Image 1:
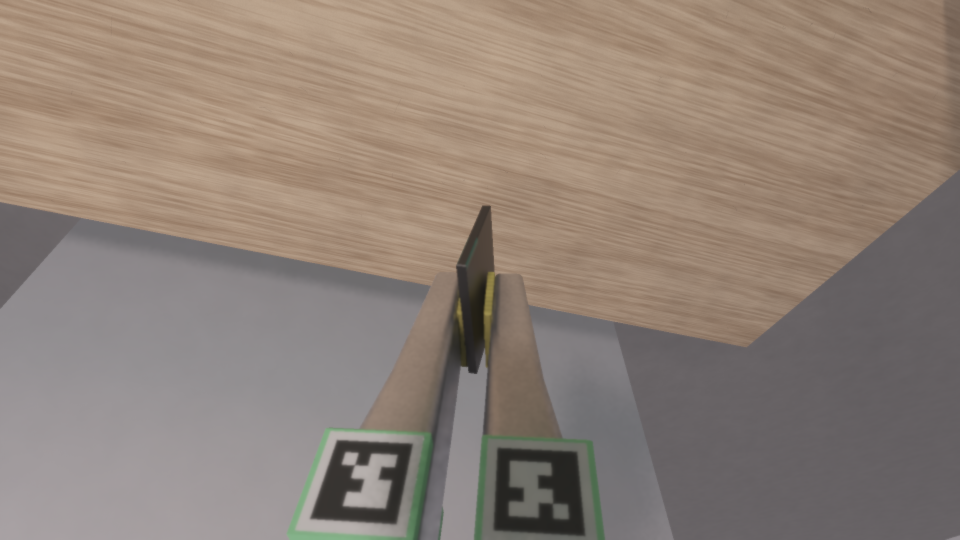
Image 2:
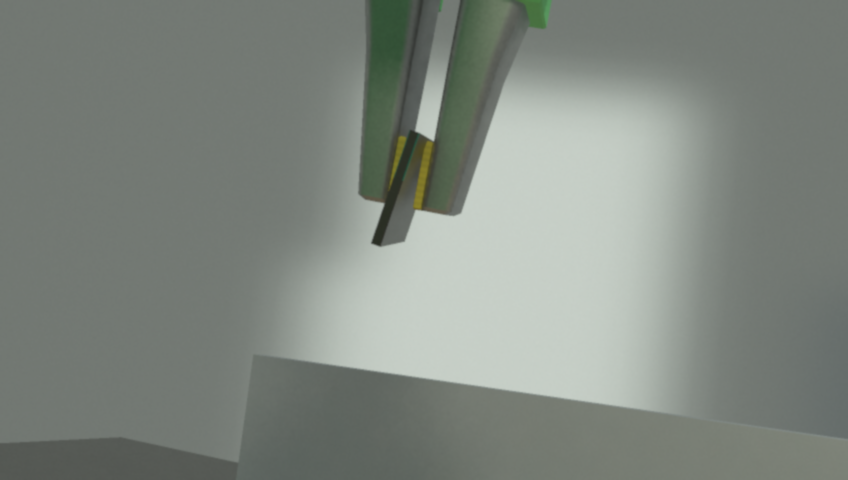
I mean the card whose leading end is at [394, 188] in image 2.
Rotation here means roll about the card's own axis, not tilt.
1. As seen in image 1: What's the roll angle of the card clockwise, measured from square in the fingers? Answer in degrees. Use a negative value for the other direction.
8.5

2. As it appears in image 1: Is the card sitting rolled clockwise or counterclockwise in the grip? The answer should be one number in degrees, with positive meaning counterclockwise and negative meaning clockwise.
-8.5

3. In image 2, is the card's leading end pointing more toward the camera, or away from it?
toward

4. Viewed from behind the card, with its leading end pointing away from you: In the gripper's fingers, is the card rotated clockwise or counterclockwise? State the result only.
counterclockwise

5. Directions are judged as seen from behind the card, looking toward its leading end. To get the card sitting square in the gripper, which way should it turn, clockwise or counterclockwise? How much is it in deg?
clockwise, 8.5°
